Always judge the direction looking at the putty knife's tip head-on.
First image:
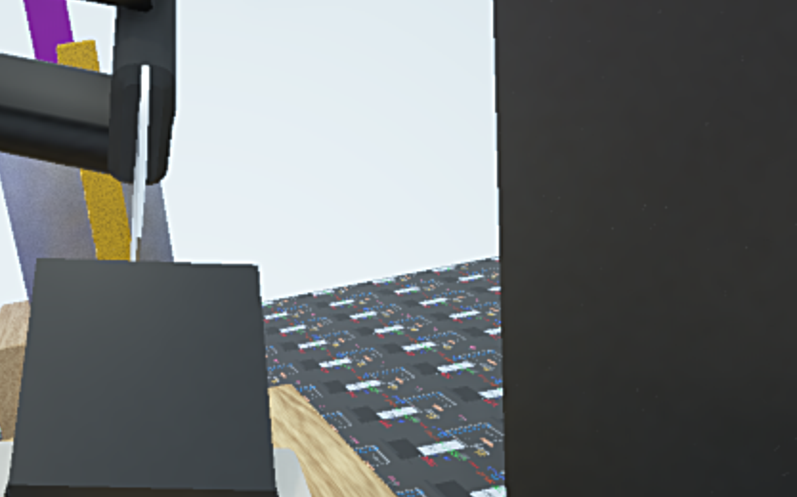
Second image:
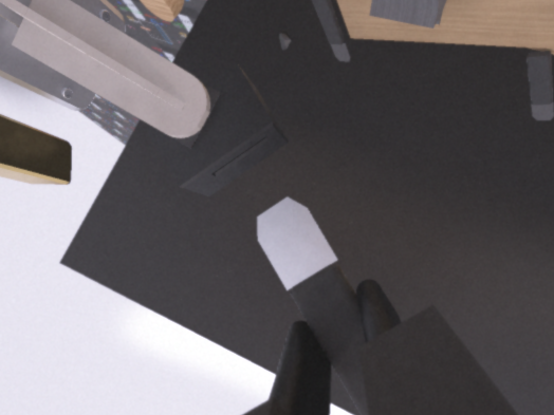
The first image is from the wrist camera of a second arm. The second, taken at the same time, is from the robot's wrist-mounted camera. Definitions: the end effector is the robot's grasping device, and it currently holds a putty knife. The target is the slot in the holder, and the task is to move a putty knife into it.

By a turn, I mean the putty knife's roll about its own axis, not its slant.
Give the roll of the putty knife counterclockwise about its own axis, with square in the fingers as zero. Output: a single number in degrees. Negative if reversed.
-3
